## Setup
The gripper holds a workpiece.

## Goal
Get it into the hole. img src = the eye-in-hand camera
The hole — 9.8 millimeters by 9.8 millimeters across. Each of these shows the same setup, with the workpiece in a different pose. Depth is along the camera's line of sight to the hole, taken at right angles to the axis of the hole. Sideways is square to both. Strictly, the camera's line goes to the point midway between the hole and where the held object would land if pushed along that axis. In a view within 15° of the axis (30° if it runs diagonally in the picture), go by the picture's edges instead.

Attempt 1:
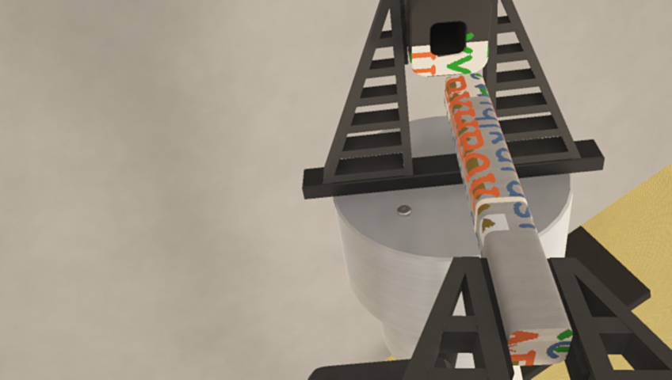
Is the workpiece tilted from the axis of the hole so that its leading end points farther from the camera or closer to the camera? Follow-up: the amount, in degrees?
0°

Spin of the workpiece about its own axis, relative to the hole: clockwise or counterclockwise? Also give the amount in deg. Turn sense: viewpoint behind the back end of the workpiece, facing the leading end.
0°

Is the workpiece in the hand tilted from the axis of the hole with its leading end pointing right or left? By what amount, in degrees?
0°

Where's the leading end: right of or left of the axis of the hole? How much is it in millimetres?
0 mm

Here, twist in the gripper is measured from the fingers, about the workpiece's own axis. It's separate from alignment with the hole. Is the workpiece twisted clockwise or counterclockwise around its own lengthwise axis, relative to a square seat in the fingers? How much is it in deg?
counterclockwise, 5°

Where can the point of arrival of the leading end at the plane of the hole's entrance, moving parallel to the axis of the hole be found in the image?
(448, 39)

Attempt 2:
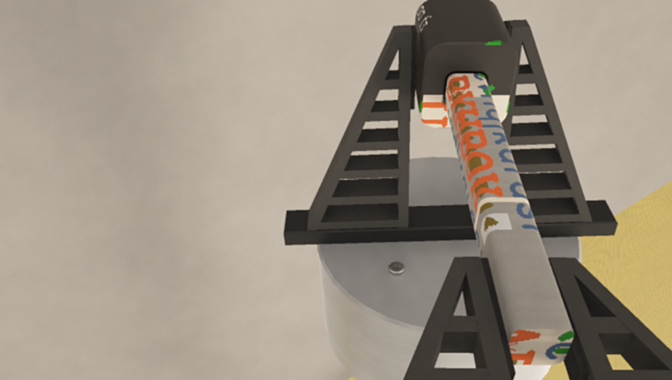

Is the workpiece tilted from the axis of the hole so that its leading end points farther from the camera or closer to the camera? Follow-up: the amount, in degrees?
0°

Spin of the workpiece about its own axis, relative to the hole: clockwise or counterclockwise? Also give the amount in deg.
0°

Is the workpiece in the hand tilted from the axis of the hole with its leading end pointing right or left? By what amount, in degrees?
0°

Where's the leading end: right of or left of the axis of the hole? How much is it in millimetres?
0 mm

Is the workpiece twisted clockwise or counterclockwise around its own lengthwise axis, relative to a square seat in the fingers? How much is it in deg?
0°

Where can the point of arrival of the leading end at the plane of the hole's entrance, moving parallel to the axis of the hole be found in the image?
(464, 90)

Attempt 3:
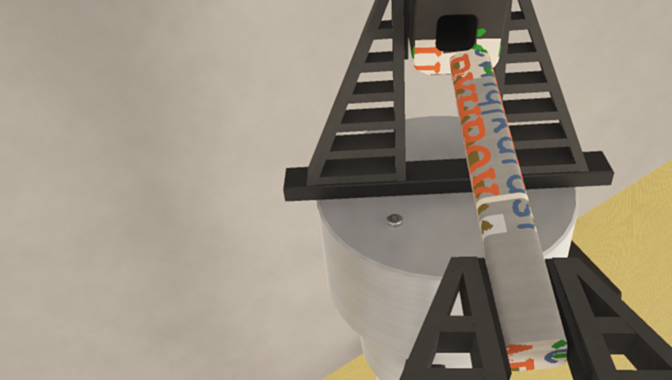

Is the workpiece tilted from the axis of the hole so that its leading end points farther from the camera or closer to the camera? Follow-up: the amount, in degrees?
closer, 5°

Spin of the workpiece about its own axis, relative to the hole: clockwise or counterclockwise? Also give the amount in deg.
counterclockwise, 12°

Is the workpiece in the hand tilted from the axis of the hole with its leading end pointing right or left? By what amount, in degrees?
right, 2°

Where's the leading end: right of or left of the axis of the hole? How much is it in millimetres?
right, 1 mm

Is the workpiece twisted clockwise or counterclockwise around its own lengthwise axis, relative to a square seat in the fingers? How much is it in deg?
counterclockwise, 14°

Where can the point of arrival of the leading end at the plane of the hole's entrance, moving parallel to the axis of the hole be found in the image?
(463, 45)

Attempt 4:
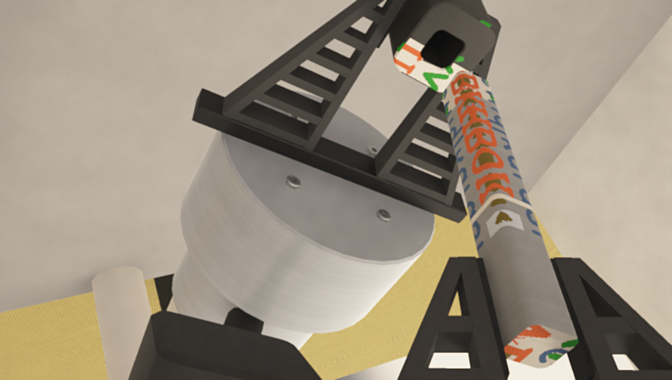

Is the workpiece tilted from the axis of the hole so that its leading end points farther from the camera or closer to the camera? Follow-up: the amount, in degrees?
farther, 4°

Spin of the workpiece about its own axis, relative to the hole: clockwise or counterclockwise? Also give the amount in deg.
counterclockwise, 6°

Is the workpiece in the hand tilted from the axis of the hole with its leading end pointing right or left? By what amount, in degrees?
right, 1°

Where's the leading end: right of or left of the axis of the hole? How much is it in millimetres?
right, 2 mm

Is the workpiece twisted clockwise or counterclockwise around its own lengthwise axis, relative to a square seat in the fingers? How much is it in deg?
clockwise, 26°

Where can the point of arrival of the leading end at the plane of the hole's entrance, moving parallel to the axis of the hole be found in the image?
(449, 42)

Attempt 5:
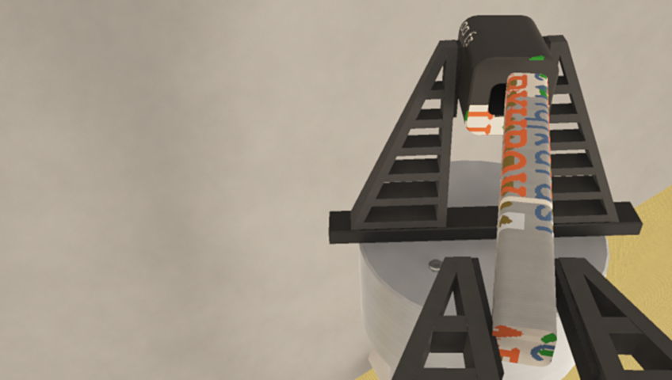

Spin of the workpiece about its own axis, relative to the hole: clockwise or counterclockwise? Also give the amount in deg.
counterclockwise, 4°

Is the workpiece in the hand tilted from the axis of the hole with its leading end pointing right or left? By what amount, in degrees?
right, 12°

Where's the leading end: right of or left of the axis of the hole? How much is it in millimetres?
right, 5 mm

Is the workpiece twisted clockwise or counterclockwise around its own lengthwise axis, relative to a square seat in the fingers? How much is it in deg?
counterclockwise, 4°

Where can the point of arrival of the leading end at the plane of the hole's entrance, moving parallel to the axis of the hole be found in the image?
(516, 68)

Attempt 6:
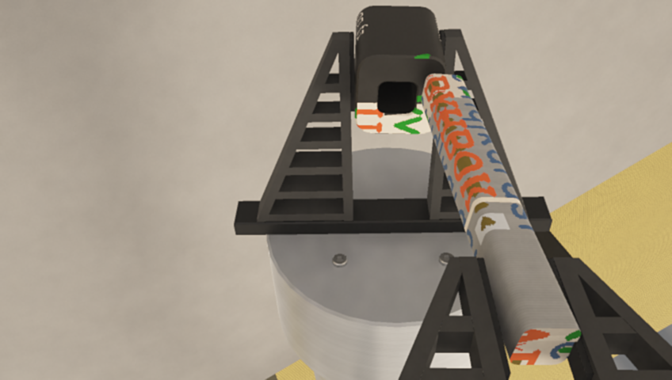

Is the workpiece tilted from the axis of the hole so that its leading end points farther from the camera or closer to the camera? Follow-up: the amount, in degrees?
farther, 3°

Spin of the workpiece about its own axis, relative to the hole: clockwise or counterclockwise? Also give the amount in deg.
clockwise, 5°

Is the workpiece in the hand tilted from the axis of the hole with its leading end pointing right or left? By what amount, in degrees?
left, 6°

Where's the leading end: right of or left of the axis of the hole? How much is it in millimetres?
right, 11 mm

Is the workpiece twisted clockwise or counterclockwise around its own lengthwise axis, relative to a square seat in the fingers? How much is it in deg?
clockwise, 7°

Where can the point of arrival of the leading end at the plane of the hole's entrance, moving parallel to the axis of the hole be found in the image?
(439, 82)
